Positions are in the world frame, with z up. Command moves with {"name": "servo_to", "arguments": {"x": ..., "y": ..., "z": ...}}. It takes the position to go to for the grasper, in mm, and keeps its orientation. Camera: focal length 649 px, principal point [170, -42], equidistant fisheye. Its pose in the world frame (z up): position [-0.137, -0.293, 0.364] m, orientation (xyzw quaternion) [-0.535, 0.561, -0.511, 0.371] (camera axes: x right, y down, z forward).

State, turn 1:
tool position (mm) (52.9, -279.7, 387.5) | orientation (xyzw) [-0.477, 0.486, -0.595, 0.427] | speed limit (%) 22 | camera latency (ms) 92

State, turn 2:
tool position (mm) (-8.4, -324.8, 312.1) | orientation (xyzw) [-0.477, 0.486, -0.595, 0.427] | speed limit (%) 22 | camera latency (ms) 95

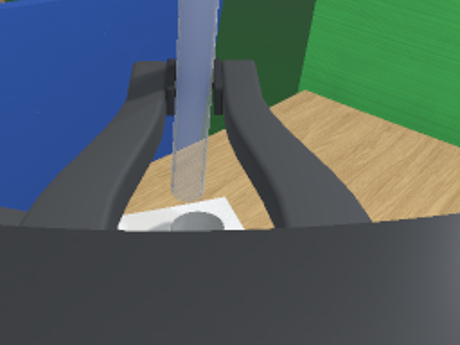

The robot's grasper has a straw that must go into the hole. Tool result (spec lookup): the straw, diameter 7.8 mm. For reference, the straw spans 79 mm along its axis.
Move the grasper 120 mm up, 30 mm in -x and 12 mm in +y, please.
{"name": "servo_to", "arguments": {"x": -38.4, "y": -312.8, "z": 432.1}}
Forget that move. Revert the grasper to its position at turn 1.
{"name": "servo_to", "arguments": {"x": 52.9, "y": -279.7, "z": 387.5}}
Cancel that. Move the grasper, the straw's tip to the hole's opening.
{"name": "servo_to", "arguments": {"x": -8.4, "y": -329.0, "z": 301.2}}
